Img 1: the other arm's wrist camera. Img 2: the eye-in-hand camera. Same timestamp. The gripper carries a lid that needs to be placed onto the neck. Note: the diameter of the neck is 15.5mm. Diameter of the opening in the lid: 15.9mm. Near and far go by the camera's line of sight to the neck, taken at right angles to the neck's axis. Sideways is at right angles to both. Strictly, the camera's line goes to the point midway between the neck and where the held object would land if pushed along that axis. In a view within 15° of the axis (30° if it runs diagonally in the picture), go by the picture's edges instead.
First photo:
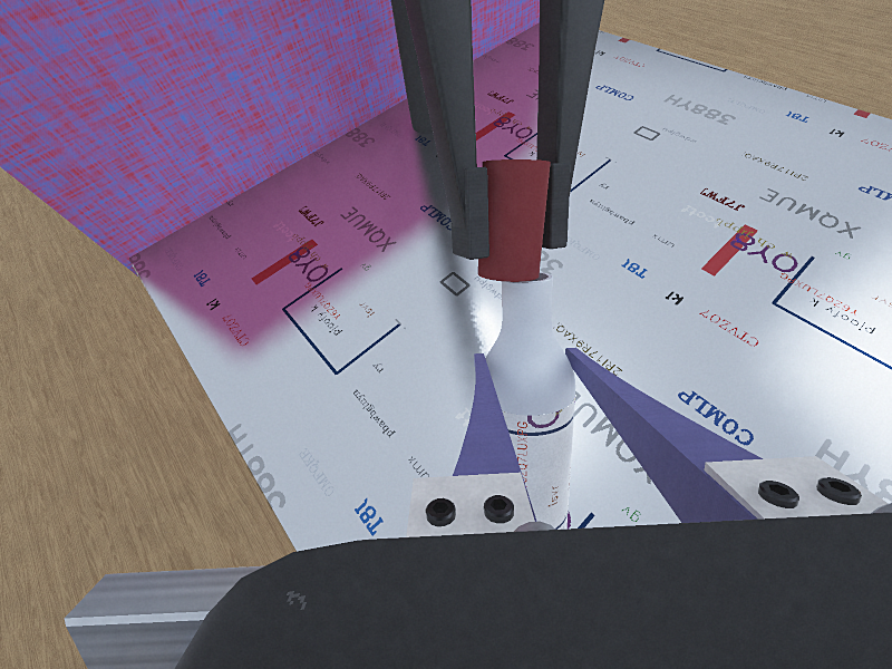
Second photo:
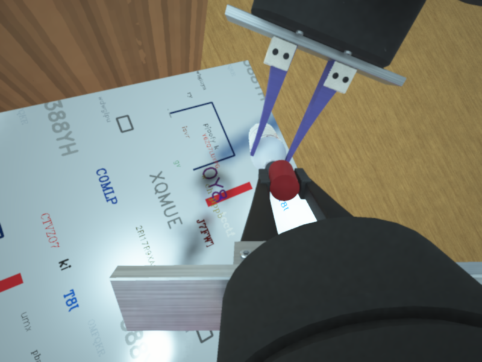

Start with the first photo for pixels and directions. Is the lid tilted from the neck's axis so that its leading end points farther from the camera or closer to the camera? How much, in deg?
1° closer

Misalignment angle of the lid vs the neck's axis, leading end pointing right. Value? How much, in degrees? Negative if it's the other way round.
-4

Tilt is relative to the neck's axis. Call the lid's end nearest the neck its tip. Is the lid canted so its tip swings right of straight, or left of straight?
Left

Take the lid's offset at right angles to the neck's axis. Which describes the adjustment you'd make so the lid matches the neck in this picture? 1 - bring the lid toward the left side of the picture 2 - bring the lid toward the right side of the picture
2

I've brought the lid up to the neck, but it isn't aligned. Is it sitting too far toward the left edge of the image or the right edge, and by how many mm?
The left edge, 5.8 mm

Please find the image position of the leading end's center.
(507, 275)

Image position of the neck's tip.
(527, 276)

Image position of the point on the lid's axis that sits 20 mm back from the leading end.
(512, 206)

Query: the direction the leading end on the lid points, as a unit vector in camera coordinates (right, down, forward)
[-0.01, 0.94, 0.35]

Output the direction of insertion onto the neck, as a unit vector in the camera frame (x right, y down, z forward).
[0.07, 0.93, 0.36]

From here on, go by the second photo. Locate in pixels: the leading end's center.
(280, 171)

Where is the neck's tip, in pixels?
(273, 169)

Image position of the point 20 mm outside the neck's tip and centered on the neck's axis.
(276, 179)

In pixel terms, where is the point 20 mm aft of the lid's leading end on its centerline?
(283, 181)

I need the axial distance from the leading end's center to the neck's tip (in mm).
0.9

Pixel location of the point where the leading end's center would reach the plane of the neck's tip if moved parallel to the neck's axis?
(280, 170)

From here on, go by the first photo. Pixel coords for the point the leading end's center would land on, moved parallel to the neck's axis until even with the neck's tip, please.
(507, 278)
